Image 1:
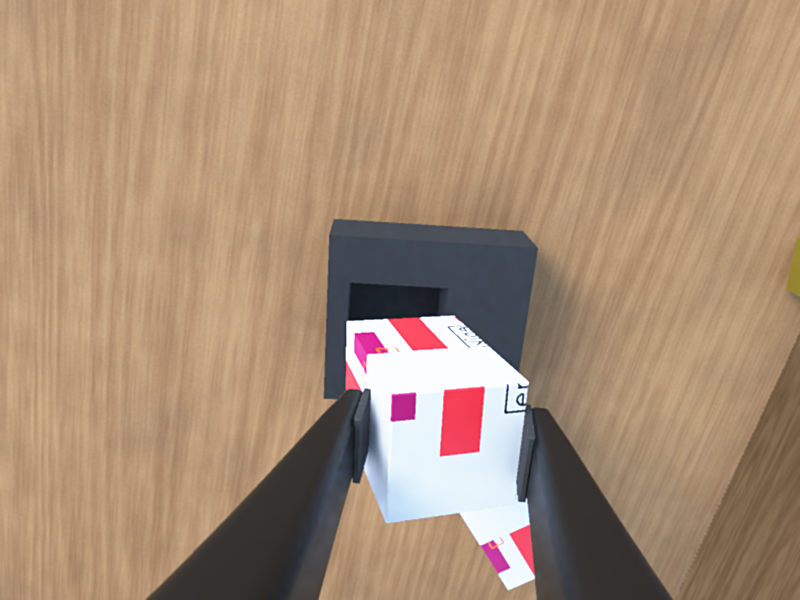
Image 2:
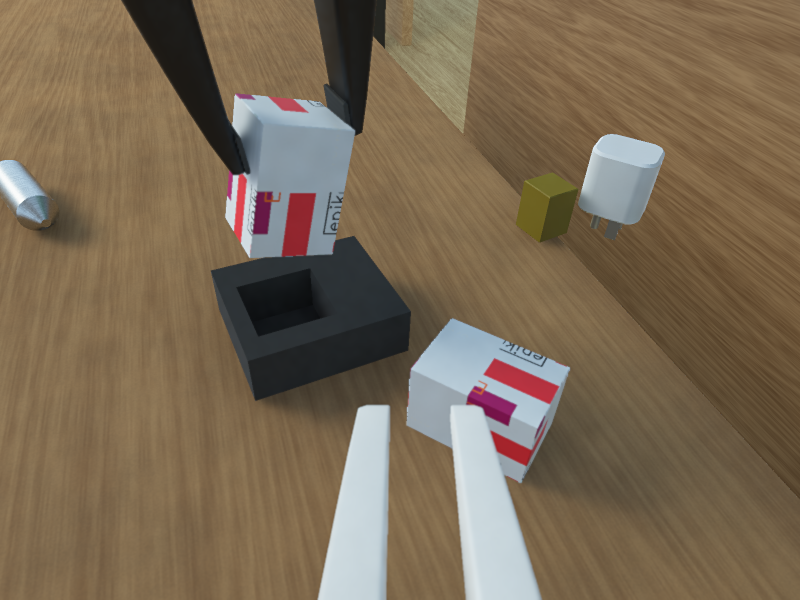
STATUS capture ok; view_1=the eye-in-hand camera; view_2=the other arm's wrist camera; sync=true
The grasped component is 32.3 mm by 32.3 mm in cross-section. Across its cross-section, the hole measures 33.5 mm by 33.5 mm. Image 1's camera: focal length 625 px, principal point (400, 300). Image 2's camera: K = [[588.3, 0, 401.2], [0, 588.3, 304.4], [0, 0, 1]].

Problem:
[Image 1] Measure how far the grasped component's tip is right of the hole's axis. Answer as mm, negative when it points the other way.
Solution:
0
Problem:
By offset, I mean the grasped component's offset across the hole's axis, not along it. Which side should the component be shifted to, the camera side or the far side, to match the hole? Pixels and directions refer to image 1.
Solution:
The far side, 1 mm.
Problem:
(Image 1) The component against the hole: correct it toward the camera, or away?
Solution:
away
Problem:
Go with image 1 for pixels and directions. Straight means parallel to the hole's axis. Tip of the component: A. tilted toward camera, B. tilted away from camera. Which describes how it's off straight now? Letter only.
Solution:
B
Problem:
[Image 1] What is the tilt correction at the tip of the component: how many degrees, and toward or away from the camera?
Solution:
2° toward the camera
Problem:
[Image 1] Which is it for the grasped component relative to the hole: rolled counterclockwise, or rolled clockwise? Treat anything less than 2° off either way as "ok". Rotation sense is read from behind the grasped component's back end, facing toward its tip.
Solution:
ok
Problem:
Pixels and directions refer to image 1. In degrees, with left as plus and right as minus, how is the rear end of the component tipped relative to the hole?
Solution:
-14°
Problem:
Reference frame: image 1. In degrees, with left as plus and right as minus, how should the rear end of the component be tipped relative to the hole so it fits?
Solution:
+14°
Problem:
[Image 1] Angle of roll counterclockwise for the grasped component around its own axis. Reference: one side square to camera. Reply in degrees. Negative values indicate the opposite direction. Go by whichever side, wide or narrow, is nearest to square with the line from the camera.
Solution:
-34
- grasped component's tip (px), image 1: (399, 369)
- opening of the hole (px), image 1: (395, 331)
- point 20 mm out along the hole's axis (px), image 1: (397, 356)
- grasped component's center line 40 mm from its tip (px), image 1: (444, 435)
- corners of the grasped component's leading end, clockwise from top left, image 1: (346, 321), (453, 315), (446, 413), (345, 423)
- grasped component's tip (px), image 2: (278, 236)
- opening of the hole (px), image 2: (285, 300)
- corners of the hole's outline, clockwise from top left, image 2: (236, 287), (310, 268), (337, 313), (258, 336)
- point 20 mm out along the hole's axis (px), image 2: (281, 262)
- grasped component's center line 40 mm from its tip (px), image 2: (291, 135)
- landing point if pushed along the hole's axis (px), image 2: (285, 298)
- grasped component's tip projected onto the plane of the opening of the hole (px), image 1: (396, 328)
